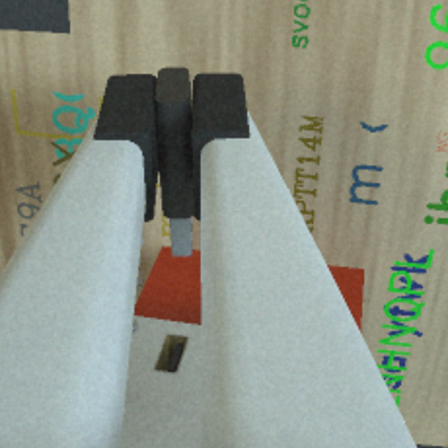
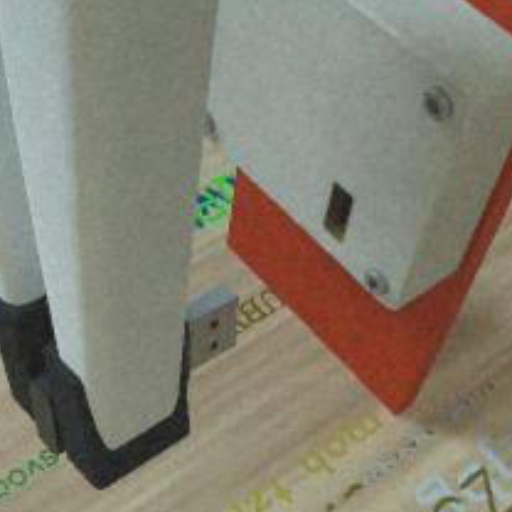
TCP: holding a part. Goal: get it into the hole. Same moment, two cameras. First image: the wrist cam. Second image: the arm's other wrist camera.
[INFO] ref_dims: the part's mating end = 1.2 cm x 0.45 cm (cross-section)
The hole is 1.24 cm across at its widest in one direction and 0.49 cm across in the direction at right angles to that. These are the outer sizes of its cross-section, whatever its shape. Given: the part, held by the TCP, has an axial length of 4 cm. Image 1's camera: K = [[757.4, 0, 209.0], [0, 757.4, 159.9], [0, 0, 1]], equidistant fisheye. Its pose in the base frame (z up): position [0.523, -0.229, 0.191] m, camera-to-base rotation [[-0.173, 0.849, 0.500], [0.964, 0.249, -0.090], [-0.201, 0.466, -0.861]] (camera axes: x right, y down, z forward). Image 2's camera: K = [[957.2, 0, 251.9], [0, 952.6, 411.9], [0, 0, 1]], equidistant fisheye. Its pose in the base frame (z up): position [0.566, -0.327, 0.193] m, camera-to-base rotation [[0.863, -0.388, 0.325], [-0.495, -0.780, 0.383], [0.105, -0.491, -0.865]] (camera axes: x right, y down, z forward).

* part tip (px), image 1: x=182, y=239
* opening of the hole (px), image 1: x=171, y=353
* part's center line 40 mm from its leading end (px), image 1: x=172, y=84
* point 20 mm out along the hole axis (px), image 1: x=169, y=286
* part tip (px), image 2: x=230, y=315
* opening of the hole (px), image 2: x=338, y=212
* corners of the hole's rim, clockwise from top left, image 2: x=335, y=181, x=354, y=198, x=341, y=243, x=323, y=226
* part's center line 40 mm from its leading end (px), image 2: x=44, y=419
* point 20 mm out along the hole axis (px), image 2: x=253, y=261
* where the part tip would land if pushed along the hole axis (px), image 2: x=326, y=256
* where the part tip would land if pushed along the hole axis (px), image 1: x=184, y=318

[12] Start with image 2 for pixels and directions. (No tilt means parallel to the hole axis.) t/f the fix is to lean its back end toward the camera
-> false

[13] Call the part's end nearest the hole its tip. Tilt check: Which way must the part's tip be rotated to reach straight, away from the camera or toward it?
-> The tip must be rotated 6° toward the camera.

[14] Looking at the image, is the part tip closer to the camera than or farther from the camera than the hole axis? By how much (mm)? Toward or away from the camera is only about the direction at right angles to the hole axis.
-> farther, 11.4 mm

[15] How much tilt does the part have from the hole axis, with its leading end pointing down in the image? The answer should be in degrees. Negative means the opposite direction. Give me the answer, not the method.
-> 2

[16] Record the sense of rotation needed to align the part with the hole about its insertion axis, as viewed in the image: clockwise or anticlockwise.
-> clockwise

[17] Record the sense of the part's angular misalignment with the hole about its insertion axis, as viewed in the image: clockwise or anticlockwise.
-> anticlockwise

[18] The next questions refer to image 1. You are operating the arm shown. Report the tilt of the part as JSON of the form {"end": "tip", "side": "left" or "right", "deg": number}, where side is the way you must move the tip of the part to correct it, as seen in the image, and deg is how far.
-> {"end": "tip", "side": "left", "deg": 2}
